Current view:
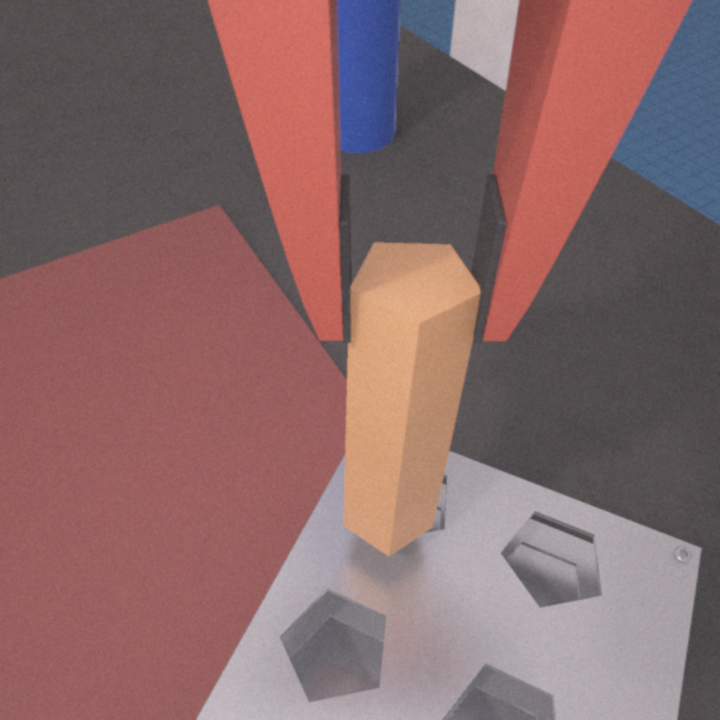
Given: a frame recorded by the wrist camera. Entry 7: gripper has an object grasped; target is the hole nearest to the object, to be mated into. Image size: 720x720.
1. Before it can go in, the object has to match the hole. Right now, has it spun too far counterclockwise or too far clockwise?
counterclockwise
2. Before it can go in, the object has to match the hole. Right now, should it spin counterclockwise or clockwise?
clockwise
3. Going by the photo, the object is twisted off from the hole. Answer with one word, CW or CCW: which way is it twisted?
CCW
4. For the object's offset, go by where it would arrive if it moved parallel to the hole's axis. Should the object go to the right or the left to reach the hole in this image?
The right
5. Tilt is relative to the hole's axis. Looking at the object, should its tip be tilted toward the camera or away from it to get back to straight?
away
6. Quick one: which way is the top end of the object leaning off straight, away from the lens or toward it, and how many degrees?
Away from the lens, 4°
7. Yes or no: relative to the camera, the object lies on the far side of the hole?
No
